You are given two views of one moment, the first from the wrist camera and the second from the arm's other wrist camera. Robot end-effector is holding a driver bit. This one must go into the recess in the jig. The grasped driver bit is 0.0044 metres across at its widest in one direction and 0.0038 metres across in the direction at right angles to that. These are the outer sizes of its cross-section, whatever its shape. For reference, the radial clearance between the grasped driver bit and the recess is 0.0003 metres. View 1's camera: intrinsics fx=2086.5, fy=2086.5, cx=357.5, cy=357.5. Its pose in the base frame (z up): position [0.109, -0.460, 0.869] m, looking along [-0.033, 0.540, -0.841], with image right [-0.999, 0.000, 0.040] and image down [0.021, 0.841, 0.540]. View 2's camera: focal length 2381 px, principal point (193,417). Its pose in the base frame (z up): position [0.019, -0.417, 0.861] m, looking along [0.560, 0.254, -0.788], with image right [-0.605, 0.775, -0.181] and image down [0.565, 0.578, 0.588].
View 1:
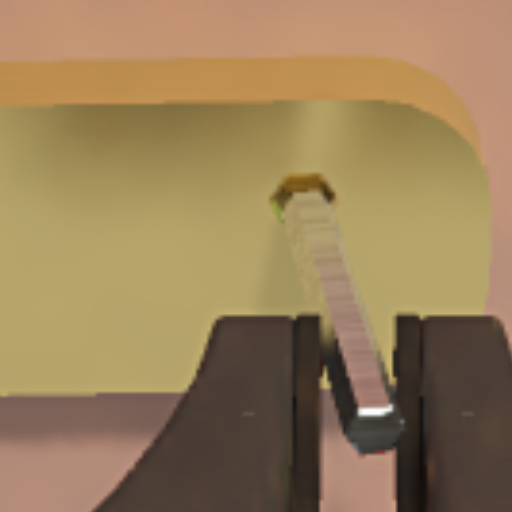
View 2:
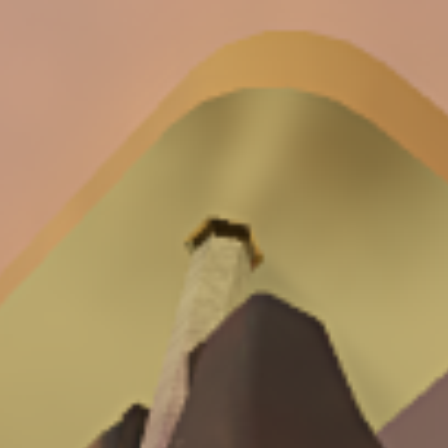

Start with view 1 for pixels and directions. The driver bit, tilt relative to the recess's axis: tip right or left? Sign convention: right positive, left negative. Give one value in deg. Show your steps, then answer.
Tip at (306,210)
30 mm back along its center line: (367,408)
If it were straight, that would be at (315,417)
The difference has a component of 53.0 px right
At about 14.36 px/mm, that's 53.0 / 14.36 = 3.7 mm
Its back end leans asin(3.7 / 30) = 7° that way, so its tip points left
Final answer: -7
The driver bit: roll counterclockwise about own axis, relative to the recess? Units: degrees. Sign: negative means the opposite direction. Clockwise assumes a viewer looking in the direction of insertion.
0
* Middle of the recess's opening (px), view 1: (304,201)
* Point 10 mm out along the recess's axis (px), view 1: (306,262)
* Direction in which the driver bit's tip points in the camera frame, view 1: [-0.16, -0.52, 0.84]
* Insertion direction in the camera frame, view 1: [-0.04, -0.54, 0.84]
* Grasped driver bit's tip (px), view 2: (222,259)
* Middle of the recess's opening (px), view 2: (223,250)
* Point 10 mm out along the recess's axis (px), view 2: (199,327)
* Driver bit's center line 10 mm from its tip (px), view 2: (206,325)
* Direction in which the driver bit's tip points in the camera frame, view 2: [0.12, -0.50, 0.86]
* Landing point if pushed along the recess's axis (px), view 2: (226,249)
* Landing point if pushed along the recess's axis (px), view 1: (306,202)
